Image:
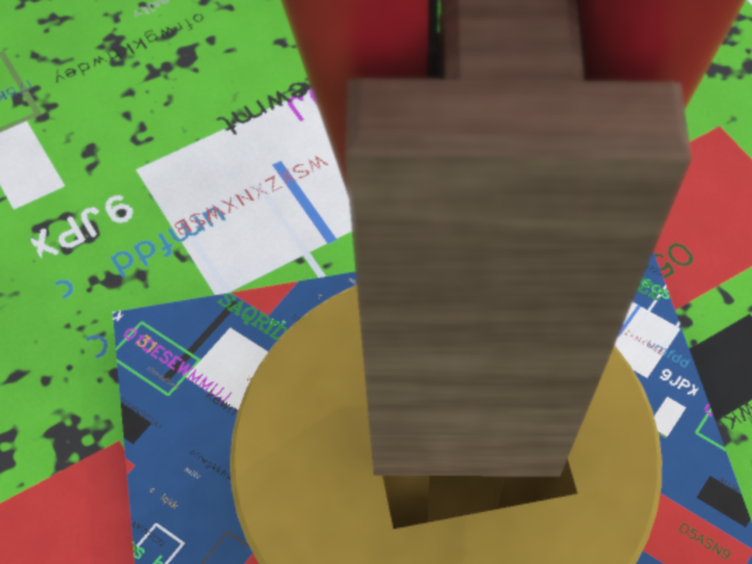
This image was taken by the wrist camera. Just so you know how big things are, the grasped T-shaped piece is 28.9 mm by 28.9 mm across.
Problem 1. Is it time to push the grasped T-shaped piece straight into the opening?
Not yet. Turn the grasped T-shaped piece 12 degrees counterclockwise, as seen from its back end. Then push it straight in.

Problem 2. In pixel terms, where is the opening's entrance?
[465, 427]

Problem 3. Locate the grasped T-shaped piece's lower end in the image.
[464, 396]

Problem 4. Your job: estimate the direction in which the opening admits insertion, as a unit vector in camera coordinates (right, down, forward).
[-0.01, 0.38, 0.93]

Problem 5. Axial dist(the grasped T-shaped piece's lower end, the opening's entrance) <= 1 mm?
no

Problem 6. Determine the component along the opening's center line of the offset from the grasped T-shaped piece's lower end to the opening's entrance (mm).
9.7 mm

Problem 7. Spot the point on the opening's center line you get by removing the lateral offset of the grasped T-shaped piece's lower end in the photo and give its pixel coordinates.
[468, 401]

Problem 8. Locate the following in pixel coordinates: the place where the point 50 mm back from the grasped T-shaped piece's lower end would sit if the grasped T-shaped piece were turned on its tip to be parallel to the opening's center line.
[488, 188]
